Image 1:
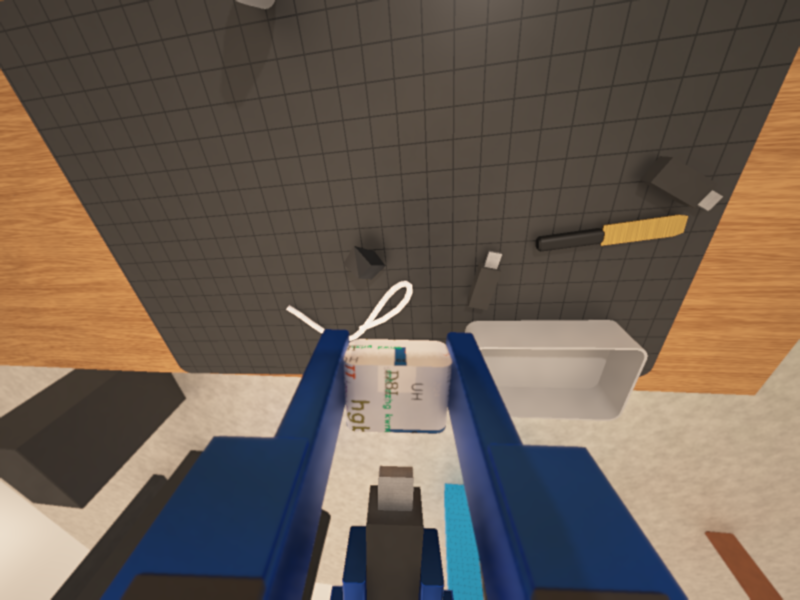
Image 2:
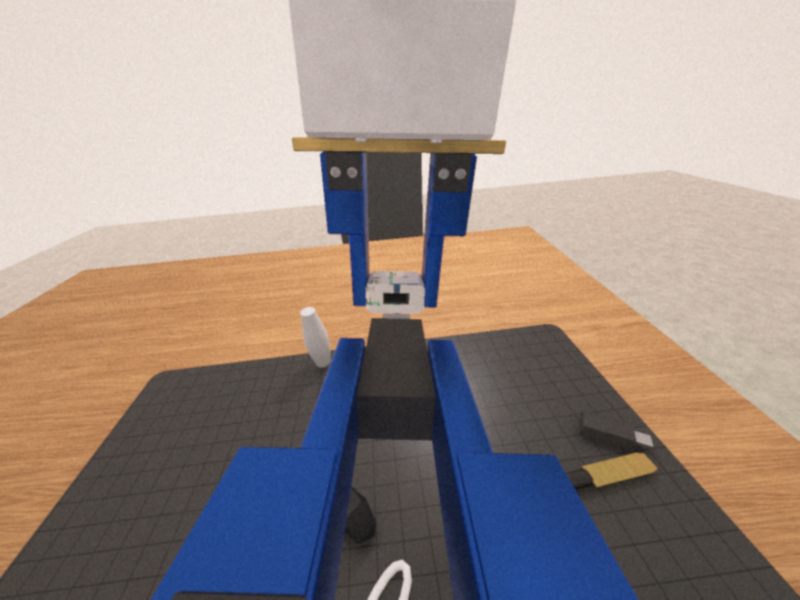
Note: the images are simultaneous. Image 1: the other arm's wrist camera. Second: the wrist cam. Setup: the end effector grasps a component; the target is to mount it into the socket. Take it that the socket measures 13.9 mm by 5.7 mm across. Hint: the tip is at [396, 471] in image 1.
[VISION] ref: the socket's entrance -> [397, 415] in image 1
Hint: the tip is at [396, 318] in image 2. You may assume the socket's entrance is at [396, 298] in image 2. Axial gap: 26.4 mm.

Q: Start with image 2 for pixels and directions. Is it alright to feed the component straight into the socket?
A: Yes. It's lined up and straight, so guide it straight in.

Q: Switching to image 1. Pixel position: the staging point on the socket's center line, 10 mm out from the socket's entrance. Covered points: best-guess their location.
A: [397, 437]

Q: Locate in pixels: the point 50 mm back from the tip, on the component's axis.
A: [393, 558]

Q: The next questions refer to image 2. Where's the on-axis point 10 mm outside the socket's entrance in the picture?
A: [396, 305]

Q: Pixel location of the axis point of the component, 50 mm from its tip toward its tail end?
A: [395, 381]

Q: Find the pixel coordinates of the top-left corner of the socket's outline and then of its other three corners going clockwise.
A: [384, 293], [408, 294], [407, 303], [384, 302]

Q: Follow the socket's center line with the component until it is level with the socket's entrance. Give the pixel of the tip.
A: [396, 298]

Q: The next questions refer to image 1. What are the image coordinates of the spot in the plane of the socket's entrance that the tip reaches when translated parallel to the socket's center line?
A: [397, 415]
